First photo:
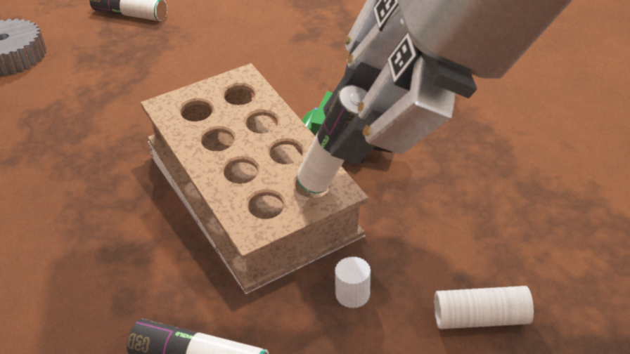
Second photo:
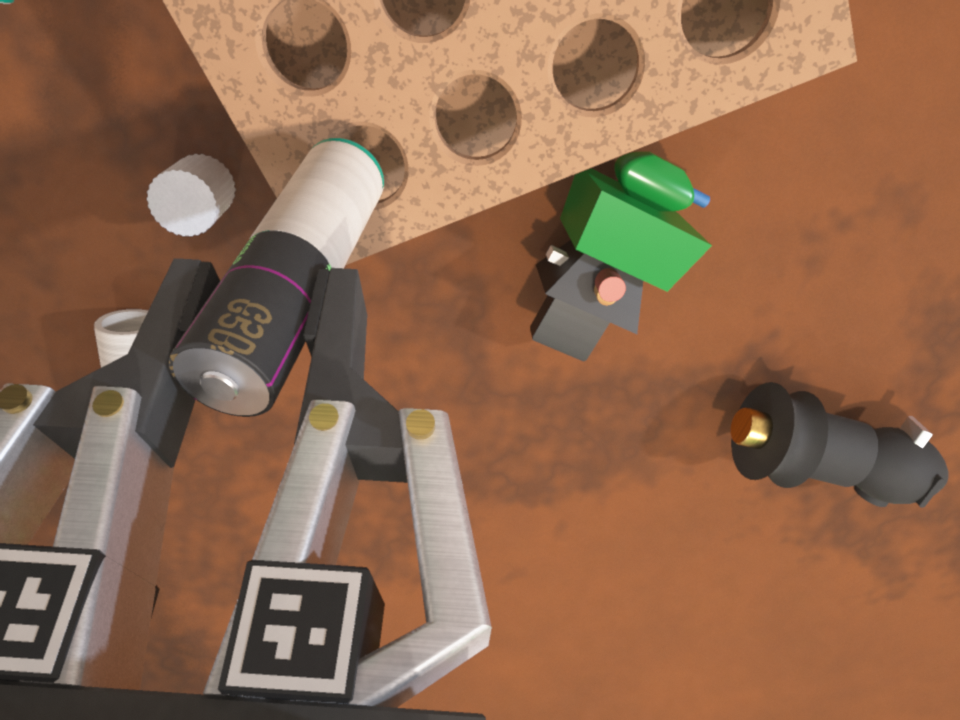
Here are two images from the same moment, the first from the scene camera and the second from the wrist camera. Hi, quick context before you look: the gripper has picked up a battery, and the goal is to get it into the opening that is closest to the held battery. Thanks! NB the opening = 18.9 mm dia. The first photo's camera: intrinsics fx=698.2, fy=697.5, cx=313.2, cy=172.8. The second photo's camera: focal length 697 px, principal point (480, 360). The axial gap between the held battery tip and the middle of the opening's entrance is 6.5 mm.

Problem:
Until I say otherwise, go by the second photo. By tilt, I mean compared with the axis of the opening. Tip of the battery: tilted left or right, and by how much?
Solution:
Right by 9°
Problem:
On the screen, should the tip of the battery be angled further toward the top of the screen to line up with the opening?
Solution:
No
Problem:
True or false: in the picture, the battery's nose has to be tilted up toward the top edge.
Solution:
False
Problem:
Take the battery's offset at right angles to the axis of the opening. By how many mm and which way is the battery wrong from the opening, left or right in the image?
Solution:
3.1 mm left
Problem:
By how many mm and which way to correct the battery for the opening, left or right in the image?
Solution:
3.1 mm right
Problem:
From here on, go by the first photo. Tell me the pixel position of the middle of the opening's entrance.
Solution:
(312, 183)
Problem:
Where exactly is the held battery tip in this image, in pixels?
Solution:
(313, 179)
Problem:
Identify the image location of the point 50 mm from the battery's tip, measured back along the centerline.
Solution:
(345, 120)
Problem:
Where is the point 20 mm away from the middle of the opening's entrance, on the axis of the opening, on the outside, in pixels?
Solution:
(313, 157)
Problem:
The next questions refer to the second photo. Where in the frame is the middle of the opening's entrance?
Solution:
(364, 167)
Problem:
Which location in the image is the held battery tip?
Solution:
(345, 173)
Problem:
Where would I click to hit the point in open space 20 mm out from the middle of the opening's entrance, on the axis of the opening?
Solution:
(346, 193)
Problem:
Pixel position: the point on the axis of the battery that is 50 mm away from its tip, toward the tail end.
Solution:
(257, 322)
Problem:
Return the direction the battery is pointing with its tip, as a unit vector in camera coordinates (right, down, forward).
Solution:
[0.19, -0.72, 0.67]
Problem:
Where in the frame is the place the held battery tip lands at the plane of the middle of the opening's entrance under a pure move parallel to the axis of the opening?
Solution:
(351, 166)
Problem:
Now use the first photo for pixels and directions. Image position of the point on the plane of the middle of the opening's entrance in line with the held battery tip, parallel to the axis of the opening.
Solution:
(312, 187)
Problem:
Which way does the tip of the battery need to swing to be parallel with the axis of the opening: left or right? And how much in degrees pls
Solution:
Right, 17 degrees
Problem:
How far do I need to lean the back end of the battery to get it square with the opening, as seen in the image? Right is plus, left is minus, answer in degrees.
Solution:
-17°
